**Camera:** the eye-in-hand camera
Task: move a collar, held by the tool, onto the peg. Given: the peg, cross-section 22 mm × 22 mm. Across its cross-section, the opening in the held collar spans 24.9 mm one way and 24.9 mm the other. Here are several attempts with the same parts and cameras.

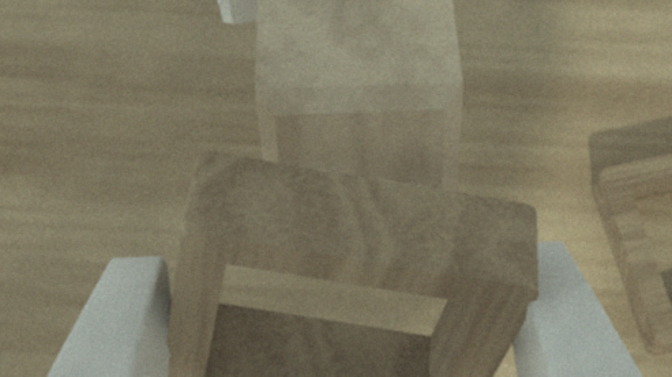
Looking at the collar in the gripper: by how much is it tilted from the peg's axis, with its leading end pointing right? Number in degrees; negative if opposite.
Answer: 6
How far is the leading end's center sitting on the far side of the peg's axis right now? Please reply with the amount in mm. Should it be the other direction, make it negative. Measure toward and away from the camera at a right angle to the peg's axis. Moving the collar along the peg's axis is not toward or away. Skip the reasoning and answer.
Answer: 4.7
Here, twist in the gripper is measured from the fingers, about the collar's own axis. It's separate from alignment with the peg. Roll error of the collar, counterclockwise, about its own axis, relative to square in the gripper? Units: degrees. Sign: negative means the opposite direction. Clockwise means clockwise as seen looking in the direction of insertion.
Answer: -11
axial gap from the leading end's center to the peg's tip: 9.4 mm

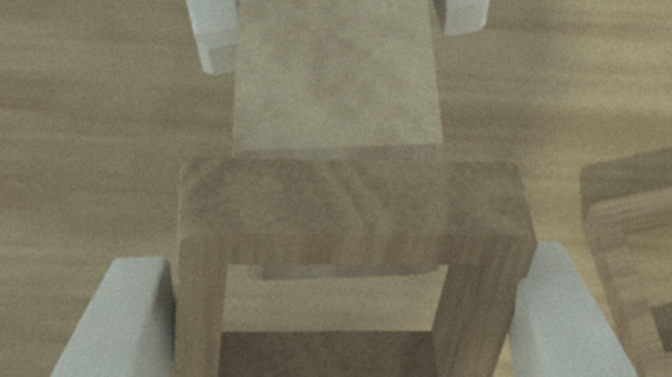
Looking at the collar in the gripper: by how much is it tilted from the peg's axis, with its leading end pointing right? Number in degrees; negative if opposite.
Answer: -3
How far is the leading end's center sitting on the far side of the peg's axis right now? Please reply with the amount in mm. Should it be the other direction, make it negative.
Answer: 1.8
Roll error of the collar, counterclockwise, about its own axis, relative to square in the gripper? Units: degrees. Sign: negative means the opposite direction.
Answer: -8
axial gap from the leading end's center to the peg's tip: 3.4 mm

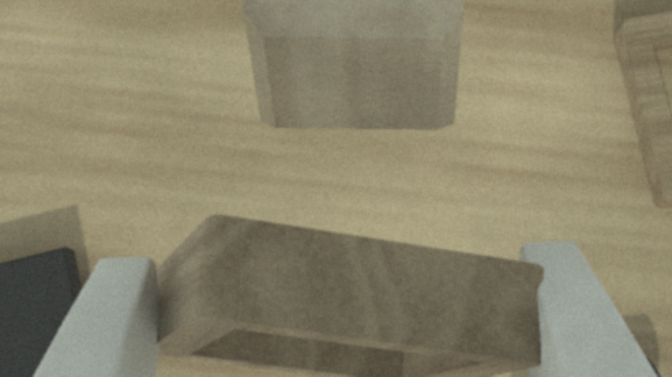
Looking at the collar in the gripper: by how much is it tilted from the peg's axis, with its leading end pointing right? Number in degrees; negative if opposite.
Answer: 3
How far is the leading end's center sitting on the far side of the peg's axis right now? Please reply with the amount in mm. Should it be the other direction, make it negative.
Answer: 12.7
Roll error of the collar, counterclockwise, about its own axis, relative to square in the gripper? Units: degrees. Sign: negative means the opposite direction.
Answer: -17
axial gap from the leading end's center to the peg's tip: 15.0 mm

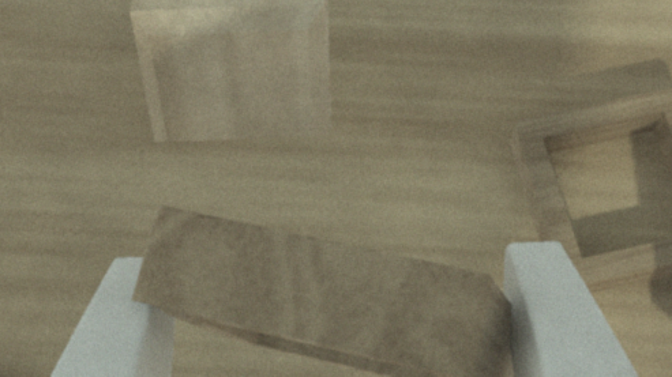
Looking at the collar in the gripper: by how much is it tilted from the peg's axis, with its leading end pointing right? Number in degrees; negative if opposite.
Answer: 14
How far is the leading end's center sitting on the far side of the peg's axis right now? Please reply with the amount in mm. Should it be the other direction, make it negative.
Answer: 3.7
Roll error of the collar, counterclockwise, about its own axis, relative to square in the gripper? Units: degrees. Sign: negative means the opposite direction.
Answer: 13
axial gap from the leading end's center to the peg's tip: 23.1 mm

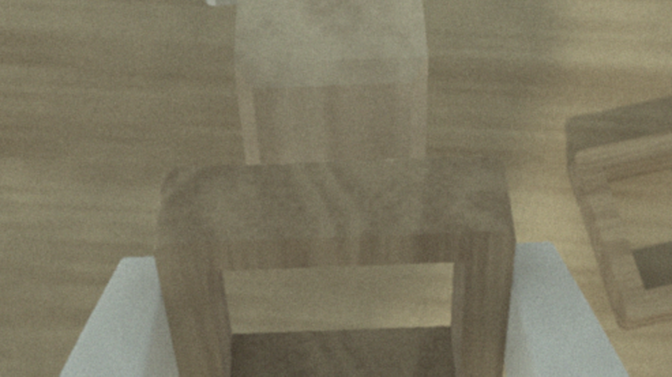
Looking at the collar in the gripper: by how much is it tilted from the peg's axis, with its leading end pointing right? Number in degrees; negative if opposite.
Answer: 0
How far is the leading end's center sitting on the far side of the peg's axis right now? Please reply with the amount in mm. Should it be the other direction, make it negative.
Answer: 0.0
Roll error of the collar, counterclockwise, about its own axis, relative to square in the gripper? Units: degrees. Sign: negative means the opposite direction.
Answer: 0
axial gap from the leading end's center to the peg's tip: 18.0 mm

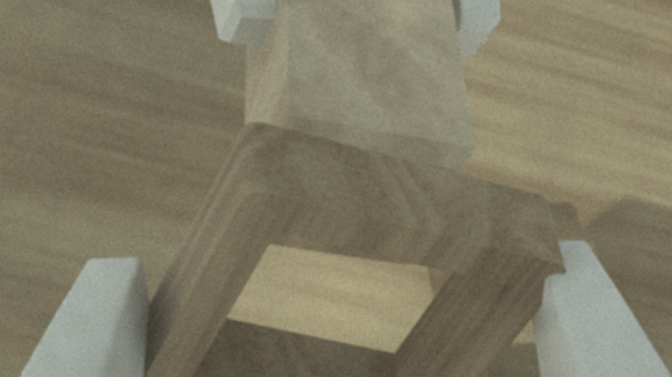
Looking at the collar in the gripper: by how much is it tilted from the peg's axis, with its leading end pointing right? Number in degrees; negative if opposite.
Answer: -2
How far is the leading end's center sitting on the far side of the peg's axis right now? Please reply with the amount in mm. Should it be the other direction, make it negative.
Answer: -4.5
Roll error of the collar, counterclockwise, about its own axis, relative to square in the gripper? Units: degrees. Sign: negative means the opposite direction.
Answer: -25
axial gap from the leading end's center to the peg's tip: 11.4 mm

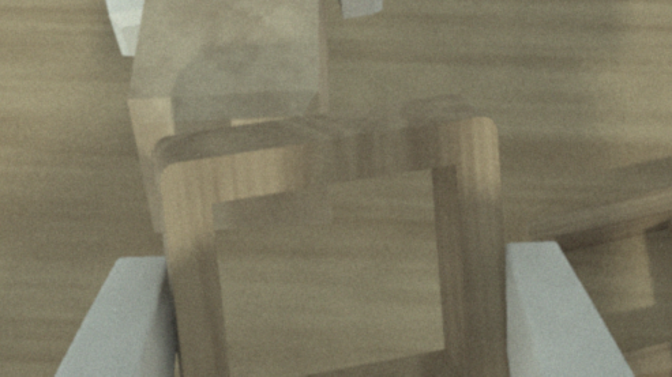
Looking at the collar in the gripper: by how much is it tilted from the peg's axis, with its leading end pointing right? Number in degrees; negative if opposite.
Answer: -11
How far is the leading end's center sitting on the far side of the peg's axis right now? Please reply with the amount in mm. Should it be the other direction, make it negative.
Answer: -2.2
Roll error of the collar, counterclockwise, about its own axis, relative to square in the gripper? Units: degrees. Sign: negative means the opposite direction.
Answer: 3
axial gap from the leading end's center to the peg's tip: 15.5 mm

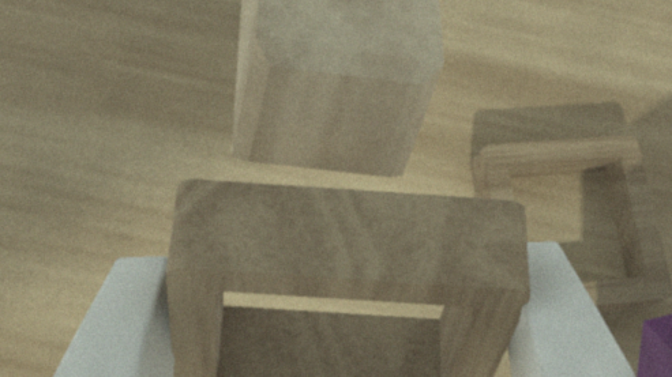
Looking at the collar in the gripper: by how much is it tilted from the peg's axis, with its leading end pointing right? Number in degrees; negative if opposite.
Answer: 2
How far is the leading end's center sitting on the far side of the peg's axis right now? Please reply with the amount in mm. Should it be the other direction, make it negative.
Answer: -1.8
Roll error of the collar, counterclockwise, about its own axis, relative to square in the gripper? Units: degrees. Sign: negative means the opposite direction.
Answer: -6
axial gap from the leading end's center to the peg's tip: 20.9 mm
